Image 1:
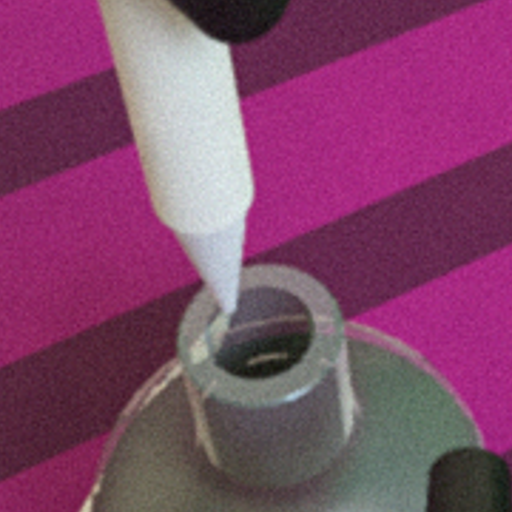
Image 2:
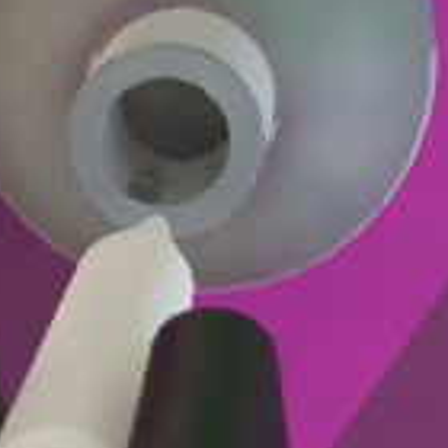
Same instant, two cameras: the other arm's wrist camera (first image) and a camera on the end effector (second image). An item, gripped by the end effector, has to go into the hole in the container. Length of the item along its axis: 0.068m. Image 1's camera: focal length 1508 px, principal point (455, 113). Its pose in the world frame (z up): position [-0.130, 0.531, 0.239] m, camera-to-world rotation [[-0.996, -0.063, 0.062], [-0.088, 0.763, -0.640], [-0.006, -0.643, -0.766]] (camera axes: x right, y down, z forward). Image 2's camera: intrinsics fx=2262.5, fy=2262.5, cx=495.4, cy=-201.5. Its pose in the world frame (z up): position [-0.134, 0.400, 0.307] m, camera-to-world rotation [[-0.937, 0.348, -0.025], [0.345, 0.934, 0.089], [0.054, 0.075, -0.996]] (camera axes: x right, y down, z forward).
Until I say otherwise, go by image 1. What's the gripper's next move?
Move the item 2.9 mm right and 3.9 mm farther from the camera. Then push it straight in.
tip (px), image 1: (228, 306)
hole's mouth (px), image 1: (259, 331)
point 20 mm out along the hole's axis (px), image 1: (240, 232)
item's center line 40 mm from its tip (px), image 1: (173, 59)
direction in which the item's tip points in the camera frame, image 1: [0.01, 0.64, 0.77]
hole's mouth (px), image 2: (164, 142)
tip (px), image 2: (156, 224)
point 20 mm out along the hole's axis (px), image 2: (143, 192)
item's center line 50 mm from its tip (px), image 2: (89, 410)
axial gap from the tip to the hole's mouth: 12.6 mm
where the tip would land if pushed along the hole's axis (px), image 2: (169, 190)
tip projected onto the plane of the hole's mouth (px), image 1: (241, 365)

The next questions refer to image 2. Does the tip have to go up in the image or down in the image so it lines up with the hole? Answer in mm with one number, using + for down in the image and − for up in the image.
-4.9

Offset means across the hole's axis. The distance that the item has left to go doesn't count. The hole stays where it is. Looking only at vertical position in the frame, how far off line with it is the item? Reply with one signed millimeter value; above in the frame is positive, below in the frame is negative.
-4.9 mm
